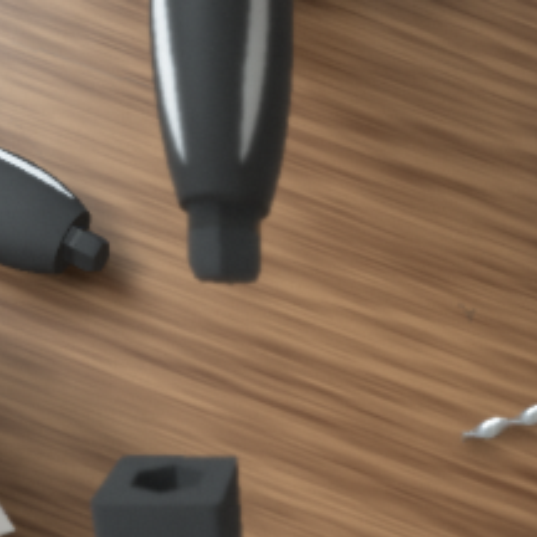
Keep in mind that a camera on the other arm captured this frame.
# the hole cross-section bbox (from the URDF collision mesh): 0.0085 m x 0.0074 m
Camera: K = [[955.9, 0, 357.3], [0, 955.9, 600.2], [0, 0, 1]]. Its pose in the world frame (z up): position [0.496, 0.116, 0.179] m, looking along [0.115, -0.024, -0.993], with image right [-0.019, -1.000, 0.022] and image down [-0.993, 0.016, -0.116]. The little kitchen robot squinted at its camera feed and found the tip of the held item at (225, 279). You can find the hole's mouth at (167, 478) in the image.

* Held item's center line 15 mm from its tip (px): (224, 110)
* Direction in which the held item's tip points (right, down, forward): [-0.02, 0.98, 0.19]
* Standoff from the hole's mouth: 20.8 mm
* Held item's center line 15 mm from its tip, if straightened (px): (214, 103)
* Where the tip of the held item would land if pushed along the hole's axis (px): (239, 483)
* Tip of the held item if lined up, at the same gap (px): (147, 277)
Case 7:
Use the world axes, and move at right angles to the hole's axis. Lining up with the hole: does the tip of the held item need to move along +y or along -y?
+y
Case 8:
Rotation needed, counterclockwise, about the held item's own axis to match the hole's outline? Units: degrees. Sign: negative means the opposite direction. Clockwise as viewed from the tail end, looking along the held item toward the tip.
0
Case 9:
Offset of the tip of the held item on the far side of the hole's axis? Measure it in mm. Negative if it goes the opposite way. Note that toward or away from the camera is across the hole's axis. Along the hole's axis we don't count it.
-3.0
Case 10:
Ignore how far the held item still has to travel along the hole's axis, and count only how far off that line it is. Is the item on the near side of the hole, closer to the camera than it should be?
Yes
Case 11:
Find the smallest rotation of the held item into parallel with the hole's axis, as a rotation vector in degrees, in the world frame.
[-1, -17, 1]
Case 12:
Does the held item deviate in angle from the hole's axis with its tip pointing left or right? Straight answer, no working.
Left
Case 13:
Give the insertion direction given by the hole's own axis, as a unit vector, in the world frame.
[-0.82, 0.00, -0.57]
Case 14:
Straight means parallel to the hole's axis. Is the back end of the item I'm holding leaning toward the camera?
No.
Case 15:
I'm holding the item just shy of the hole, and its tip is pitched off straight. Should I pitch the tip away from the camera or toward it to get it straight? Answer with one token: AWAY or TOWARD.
AWAY
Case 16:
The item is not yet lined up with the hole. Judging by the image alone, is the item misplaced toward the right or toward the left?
Toward the right
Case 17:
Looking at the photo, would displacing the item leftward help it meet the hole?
Yes
